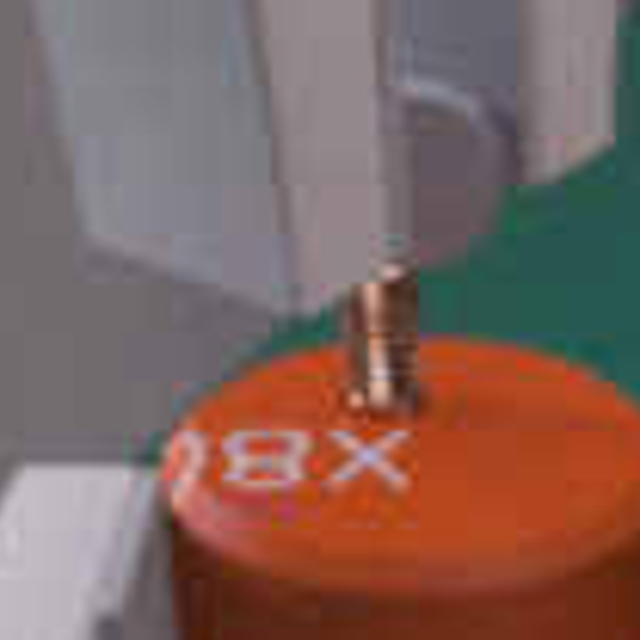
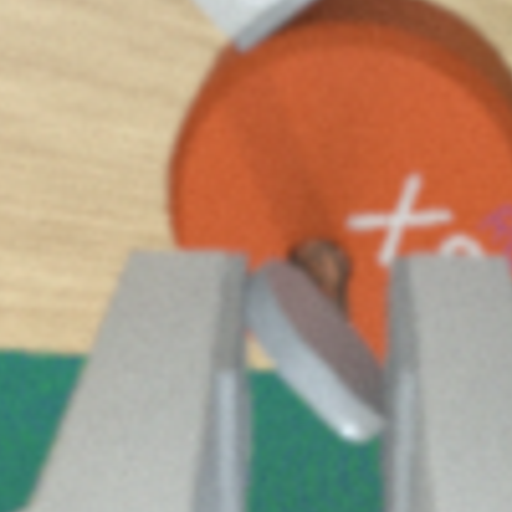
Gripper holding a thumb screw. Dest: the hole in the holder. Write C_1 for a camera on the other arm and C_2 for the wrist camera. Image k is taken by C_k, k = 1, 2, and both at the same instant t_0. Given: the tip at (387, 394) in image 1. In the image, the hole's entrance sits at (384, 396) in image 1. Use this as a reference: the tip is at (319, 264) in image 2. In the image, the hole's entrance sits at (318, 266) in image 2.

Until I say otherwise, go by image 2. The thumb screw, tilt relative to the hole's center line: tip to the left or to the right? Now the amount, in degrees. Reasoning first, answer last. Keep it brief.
Tip at (319, 264)
20 mm back along its center line: (319, 359)
If it were straight, that would be at (298, 358)
The difference has a component of 19.9 px to the right
At about 10.95 px/mm, that's 19.9 / 10.95 = 1.8 mm
Its tail end leans asin(1.8 / 20) = 5° that way, so its tip points to the left
So: Left, 5°
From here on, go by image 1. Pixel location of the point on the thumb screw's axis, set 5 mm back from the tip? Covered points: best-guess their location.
(383, 338)
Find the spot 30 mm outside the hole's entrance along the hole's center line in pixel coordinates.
(381, 14)
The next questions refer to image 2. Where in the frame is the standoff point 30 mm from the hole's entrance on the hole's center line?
(285, 416)
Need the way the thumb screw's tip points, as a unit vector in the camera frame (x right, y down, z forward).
[-0.02, -0.46, 0.89]
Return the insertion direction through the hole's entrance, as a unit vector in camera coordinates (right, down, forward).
[0.07, -0.45, 0.89]
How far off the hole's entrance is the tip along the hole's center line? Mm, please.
0.4 mm
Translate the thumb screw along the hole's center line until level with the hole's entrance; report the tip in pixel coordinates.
(319, 263)
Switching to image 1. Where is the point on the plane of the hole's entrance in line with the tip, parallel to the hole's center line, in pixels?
(387, 398)
